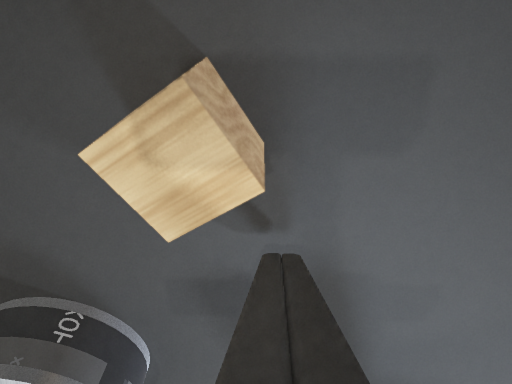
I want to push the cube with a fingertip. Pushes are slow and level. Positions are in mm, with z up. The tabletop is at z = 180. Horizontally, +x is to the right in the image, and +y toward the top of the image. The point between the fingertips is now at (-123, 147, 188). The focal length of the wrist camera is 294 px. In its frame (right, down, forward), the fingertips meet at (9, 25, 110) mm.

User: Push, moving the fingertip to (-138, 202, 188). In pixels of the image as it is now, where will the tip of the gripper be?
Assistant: (236, 112)

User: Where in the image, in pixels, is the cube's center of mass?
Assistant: (188, 147)

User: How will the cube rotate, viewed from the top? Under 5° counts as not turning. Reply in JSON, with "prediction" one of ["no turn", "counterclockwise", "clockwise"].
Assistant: {"prediction": "counterclockwise"}
